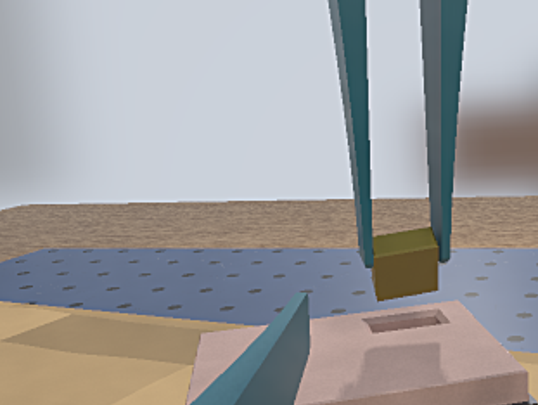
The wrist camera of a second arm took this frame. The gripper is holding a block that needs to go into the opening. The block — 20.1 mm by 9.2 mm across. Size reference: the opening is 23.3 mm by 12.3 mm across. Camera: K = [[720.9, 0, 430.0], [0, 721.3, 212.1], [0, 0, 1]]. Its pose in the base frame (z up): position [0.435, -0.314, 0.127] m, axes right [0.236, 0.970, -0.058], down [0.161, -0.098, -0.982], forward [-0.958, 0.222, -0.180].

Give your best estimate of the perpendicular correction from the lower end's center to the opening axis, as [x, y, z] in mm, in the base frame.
[-1.6, -0.4, 0.0]
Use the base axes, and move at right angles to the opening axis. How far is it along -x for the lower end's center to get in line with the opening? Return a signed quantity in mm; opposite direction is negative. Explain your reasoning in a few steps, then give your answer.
Move right ≈ -0.7 mm, along [0.18, 0.98, 0.00]
Move farther from the camera ≈ 1.5 mm, along [-0.98, 0.18, 0.00]
x: -0.7 × 0.18 + 1.5 × -0.98 = -1.6 mm
Answer: 1.6
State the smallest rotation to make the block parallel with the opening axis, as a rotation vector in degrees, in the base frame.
[-5, -33, 0]
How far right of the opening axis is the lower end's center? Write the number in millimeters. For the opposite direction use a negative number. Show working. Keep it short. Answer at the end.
Lower end at [405, 287], opening at [405, 320]
Gap along the axis ≈ 11.9 mm
Pushed straight in, it lands at [407, 322]
Its miss has a component of 2.0 px right
Scale that way ≈ 3.04 px/mm
Offset = 2.0 / 3.04 = 0.7 mm
Answer: 0.7
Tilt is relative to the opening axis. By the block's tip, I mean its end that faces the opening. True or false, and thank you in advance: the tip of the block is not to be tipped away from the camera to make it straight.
True
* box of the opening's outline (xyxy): [367, 310, 444, 331]
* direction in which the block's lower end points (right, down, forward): [0.01, 0.73, 0.69]
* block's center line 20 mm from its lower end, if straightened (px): [401, 227]
